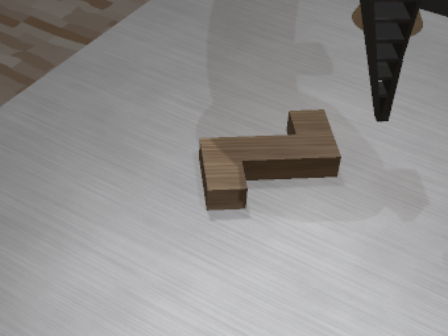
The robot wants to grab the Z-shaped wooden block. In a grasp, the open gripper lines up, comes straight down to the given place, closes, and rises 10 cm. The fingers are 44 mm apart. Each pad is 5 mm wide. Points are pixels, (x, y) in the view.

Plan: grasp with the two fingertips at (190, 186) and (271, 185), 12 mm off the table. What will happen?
It's held firmly, and lifts cleanly.
